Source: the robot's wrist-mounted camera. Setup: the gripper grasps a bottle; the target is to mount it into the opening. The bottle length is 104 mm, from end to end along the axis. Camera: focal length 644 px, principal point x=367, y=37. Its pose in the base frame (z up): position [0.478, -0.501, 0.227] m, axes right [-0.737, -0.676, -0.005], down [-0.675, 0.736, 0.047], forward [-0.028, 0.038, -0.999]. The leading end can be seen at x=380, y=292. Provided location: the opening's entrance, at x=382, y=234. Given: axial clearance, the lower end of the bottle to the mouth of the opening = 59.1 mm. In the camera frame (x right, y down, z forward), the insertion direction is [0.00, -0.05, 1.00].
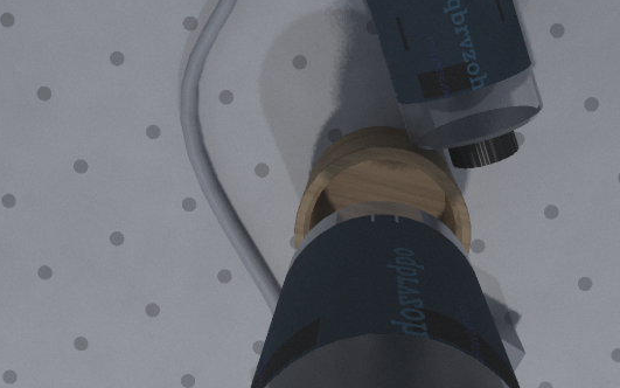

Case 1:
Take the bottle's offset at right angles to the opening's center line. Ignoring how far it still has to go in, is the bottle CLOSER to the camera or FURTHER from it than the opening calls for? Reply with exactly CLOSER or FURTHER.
CLOSER
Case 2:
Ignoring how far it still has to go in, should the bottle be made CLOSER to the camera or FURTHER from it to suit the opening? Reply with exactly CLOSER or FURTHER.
FURTHER
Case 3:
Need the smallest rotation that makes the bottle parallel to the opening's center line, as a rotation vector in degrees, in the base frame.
[0, 0, 0]
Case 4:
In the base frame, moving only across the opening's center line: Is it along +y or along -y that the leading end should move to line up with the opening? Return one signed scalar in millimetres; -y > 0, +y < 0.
-2.3
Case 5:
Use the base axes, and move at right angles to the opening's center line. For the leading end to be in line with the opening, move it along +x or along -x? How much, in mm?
-x, 4.4 mm
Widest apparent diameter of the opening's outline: 148 px
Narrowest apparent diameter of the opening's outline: 145 px
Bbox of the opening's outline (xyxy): [309, 161, 456, 306]
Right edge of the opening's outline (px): x=456, y=231
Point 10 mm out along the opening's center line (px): x=383, y=244
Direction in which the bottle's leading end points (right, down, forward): [0.00, -0.05, 1.00]
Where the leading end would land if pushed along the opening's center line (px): x=378, y=221
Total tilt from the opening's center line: 0°
